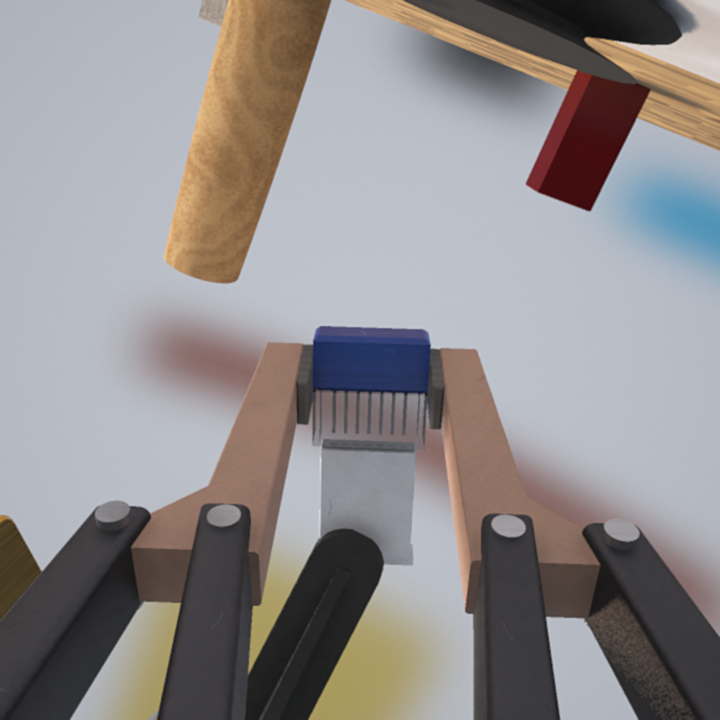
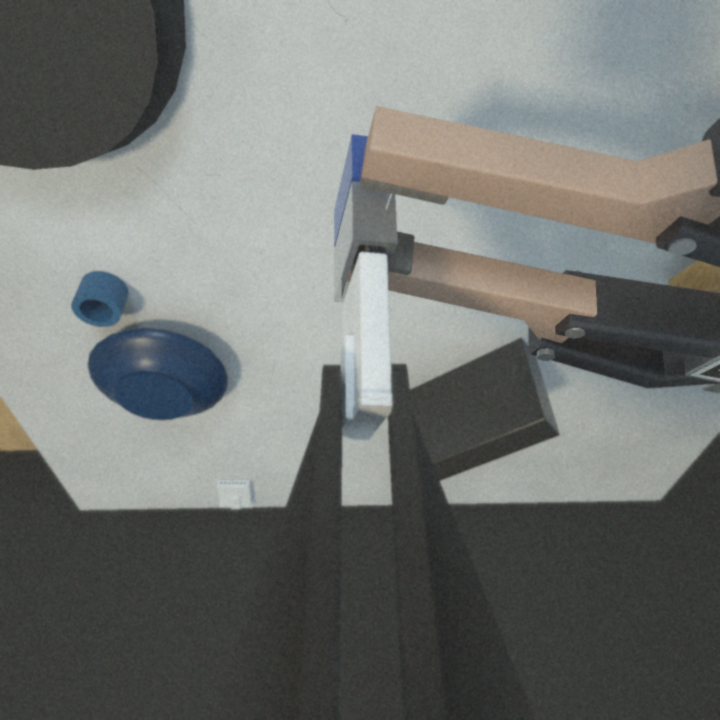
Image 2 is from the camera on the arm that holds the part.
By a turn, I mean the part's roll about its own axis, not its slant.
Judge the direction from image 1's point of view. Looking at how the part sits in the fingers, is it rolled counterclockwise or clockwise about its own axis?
Counterclockwise
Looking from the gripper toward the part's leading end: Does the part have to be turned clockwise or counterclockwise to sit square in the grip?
Counterclockwise
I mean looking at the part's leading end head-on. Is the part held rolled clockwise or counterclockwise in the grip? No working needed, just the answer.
Counterclockwise
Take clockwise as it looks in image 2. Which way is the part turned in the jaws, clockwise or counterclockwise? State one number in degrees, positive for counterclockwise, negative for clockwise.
-11
